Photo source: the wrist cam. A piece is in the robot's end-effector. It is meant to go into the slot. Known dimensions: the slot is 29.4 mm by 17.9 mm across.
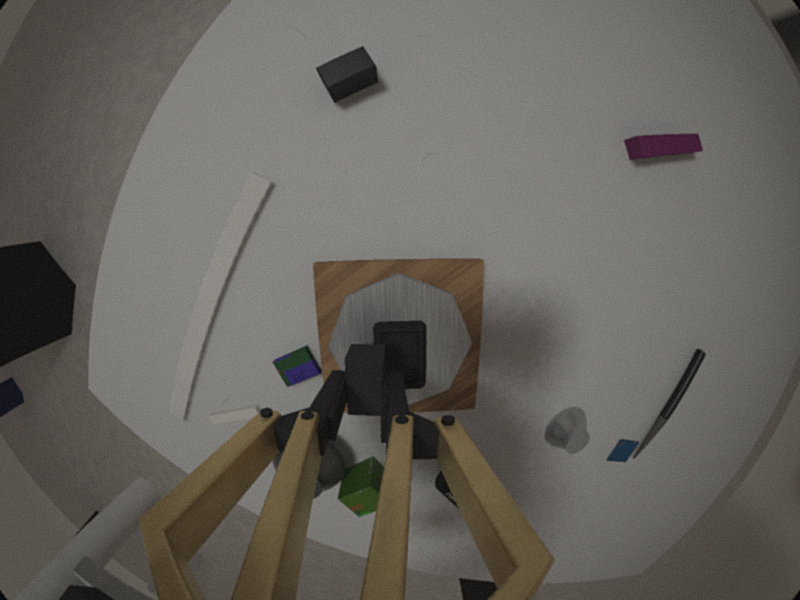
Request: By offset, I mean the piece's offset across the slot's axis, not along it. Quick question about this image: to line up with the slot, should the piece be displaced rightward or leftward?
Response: It should be displaced rightward.
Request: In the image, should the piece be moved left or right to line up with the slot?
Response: Right
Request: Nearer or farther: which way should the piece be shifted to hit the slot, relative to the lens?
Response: Nearer
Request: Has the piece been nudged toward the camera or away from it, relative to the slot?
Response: Away from it
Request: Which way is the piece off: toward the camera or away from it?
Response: Away from the camera, 1.2 mm.
